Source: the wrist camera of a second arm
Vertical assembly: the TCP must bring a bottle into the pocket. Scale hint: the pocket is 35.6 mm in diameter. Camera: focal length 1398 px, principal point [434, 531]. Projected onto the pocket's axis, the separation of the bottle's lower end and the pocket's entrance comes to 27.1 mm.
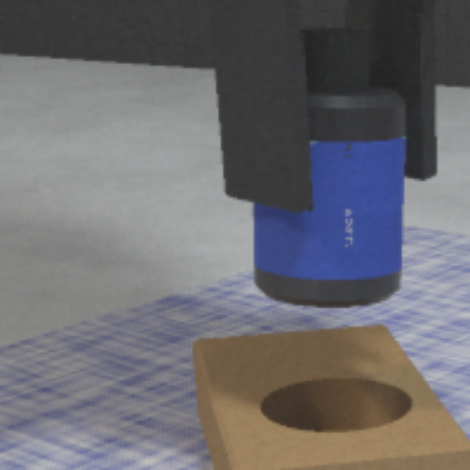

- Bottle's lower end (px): [327, 292]
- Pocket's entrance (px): [336, 403]
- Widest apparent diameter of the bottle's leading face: 128 px
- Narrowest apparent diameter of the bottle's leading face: 29 px
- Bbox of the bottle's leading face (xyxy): [263, 278, 391, 307]
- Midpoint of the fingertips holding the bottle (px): [333, 187]
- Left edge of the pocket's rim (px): [260, 406]
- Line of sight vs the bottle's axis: 77°
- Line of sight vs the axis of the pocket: 69°
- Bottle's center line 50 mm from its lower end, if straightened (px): [319, 58]
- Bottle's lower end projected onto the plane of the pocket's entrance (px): [332, 405]

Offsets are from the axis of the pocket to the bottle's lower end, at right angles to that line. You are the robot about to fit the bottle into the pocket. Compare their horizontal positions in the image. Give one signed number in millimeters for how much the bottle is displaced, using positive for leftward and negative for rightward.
+1.1 mm

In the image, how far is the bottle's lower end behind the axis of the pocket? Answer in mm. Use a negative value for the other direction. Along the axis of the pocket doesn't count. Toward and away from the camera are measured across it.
-1.2

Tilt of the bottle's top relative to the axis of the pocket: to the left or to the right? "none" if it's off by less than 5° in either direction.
none

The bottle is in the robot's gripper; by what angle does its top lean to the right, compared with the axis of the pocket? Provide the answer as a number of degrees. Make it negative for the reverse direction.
3

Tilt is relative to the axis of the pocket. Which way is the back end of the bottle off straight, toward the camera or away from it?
Away from the camera, by 3°.

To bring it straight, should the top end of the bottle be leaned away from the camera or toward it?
Lean it 3 degrees toward the camera.
